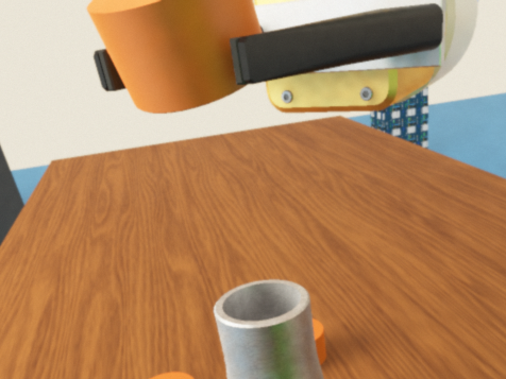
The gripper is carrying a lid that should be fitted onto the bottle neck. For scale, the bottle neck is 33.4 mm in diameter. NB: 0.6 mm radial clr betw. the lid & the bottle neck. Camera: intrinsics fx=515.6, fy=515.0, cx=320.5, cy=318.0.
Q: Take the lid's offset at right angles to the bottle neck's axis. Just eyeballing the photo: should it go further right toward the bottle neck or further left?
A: It should go further right.
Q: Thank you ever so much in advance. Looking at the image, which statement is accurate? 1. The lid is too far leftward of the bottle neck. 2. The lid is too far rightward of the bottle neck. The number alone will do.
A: 1
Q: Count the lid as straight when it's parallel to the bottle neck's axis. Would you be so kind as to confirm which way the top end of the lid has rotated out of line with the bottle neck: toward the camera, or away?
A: Toward
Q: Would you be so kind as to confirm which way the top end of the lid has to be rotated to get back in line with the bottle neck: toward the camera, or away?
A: Away
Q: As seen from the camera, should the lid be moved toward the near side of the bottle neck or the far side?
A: far
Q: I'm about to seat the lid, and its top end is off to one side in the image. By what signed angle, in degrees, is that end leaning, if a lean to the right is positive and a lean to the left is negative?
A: -11°
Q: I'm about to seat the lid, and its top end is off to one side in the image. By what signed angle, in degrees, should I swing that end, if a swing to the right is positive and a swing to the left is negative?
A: 11°
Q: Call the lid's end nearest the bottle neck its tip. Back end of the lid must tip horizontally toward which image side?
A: Right
